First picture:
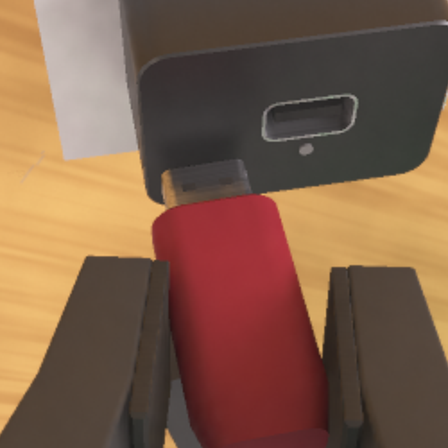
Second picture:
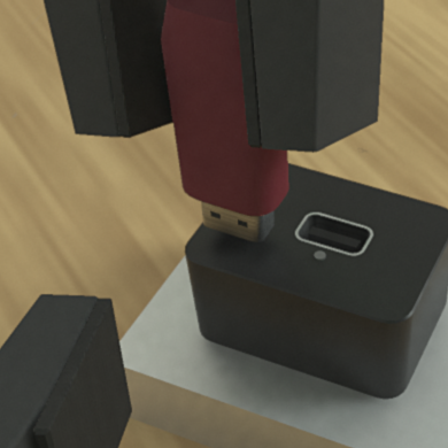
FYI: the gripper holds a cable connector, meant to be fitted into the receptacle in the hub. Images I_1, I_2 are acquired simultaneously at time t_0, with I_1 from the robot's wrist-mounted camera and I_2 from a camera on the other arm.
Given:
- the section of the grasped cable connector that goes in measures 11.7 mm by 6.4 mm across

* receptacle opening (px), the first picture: [309, 118]
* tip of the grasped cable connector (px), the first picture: [202, 177]
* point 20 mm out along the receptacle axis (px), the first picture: [344, 236]
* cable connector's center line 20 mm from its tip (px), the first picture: [232, 296]
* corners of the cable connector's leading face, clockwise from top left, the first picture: [160, 169], [243, 156], [243, 185], [162, 198]
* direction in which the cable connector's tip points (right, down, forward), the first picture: [-0.20, -0.83, 0.51]
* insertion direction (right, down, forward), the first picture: [-0.18, -0.84, 0.51]
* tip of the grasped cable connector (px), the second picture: [239, 224]
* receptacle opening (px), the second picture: [334, 233]
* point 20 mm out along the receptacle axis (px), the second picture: [333, 142]
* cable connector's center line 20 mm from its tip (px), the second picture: [231, 130]
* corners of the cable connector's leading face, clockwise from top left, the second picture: [217, 203], [277, 222], [261, 245], [200, 226]
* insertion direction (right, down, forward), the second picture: [-0.02, 0.64, 0.77]
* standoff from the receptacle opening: 2 mm
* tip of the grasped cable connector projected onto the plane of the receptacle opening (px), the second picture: [240, 234]
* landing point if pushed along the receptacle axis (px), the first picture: [199, 164]

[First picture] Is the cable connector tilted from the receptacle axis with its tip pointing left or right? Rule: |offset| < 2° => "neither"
neither

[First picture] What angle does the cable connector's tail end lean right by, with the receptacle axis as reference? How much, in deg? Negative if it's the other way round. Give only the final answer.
1

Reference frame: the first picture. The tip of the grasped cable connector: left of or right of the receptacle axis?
left

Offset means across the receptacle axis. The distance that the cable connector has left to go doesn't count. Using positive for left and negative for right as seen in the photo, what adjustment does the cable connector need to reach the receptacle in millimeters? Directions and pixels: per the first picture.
-16 mm

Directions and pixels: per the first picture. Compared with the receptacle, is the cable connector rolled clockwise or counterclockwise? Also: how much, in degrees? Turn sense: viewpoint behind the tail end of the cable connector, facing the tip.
0°

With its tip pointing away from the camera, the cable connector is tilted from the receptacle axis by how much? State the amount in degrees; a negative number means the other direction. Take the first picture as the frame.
0

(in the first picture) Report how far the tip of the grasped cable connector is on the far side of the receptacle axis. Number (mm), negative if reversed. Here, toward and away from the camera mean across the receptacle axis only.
4

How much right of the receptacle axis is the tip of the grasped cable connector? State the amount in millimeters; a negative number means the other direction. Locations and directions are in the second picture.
-17

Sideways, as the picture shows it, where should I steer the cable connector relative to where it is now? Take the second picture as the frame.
Further right

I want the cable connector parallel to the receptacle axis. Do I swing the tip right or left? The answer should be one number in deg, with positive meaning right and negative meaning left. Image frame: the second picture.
1
